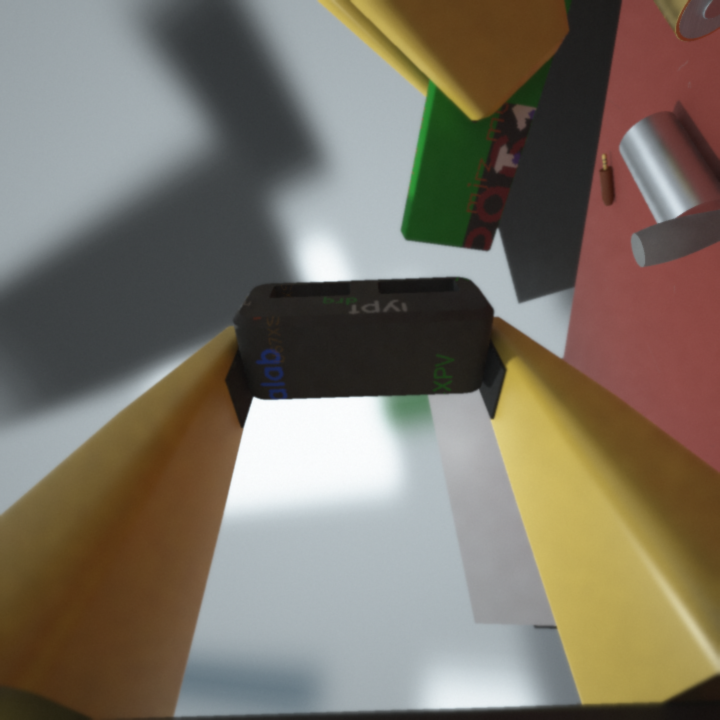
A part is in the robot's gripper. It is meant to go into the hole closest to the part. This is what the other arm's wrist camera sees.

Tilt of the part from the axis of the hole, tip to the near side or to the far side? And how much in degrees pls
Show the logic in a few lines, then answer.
If it were straight, the part would be seen about 74° from end-on
It's seen about 77° from end-on
Its back end leans 77 - 74 = 3° to the far side, so its tip points to the near side
=> 3 deg to the near side
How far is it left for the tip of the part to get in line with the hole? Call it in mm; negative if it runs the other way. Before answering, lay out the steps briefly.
Tip at [444, 242], hole at [417, 286]
Gap along the axis ≈ 13.2 mm
Pushed straight in, it lands at [439, 298]
Its miss has a component of 22.5 px right
Scale that way ≈ 4.12 px/mm
Offset = 22.5 / 4.12 = 5.5 mm
=> 5.5
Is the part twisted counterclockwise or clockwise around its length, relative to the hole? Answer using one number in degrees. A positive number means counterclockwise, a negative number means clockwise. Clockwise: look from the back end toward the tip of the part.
2
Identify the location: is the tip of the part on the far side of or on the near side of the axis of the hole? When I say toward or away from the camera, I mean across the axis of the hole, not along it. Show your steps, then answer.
Tip at [444, 242], hole at [417, 286]
Gap along the axis ≈ 13.2 mm
Pushed straight in, it lands at [439, 298]
Its miss has a component of 11.3 px to the near side
Scale that way ≈ 1.6 px/mm
Offset = 11.3 / 1.6 = 7.1 mm
=> Near side
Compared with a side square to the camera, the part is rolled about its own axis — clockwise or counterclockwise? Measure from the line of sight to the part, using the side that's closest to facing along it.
Counterclockwise
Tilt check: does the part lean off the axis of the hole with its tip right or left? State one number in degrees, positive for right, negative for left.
-10
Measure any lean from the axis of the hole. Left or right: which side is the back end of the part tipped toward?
Right
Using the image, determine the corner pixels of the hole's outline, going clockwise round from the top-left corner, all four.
[377, 281], [453, 278], [460, 291], [378, 294]
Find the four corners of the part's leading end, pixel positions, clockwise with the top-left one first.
[401, 232], [479, 243], [487, 251], [405, 240]
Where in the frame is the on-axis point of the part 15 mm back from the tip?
[463, 165]
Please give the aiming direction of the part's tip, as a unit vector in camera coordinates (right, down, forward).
[-0.14, 0.84, 0.53]
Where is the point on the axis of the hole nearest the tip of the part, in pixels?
[420, 233]
